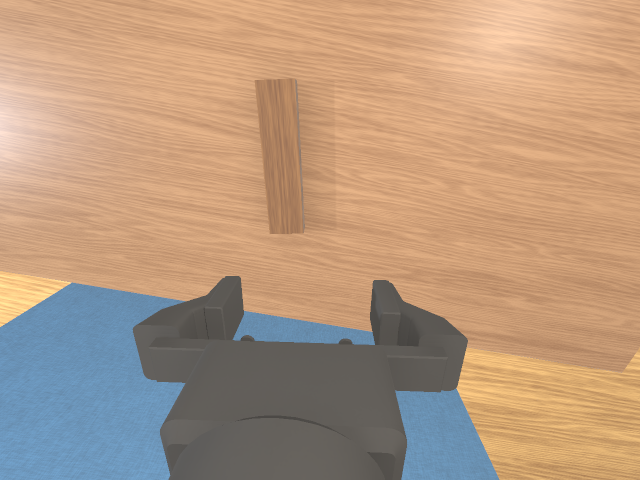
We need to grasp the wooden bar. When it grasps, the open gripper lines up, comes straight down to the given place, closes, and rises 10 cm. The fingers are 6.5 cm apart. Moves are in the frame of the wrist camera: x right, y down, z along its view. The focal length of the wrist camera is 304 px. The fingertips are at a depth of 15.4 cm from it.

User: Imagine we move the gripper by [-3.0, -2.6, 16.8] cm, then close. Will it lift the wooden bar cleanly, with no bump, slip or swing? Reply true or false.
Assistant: false

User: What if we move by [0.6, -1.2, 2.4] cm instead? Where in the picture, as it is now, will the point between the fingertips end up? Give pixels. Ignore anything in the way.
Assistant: [318, 270]

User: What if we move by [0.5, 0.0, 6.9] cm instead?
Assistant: [317, 280]
